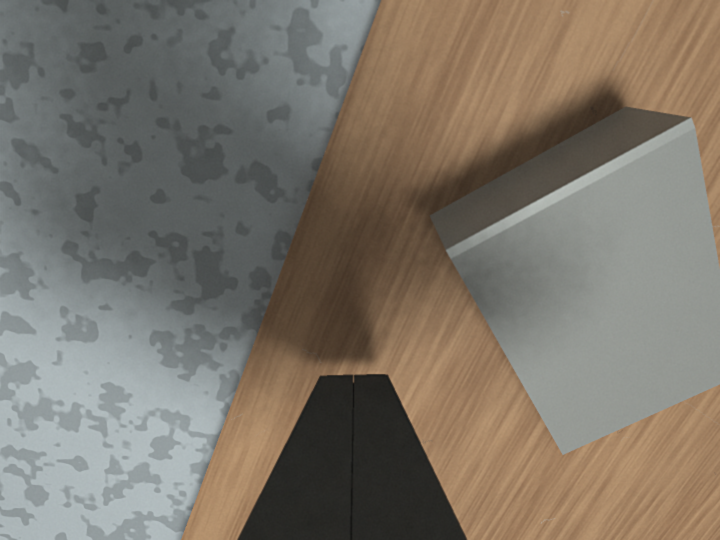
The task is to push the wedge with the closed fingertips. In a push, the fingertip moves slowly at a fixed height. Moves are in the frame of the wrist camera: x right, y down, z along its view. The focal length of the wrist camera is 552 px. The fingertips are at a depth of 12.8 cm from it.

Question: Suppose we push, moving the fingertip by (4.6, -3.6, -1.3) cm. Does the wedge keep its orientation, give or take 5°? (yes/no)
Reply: no
